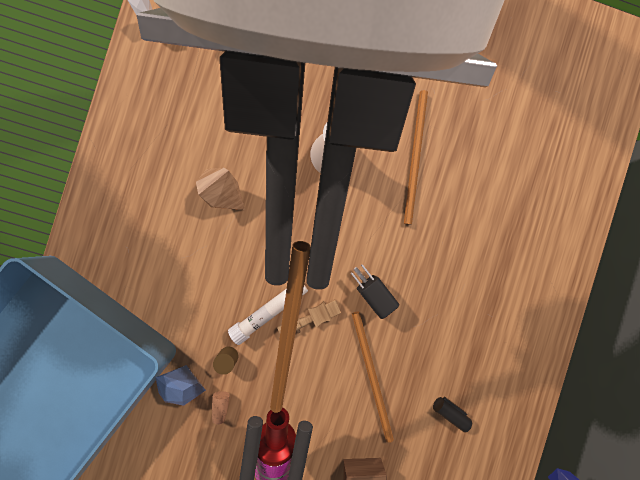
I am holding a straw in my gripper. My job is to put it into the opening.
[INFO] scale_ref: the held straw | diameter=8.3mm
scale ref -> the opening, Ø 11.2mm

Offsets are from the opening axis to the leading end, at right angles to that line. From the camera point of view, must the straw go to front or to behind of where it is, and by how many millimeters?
To behind, 1 mm

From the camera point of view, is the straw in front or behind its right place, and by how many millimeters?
In front, 1 mm

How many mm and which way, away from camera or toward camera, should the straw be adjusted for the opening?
1 mm away from the camera.

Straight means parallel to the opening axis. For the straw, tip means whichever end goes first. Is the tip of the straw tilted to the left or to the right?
The tip is tilted to the left.

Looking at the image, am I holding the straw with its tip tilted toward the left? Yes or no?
Yes

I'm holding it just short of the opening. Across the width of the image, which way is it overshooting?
To the left.

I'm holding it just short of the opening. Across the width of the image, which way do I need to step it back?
To the right.

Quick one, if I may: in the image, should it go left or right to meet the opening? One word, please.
right
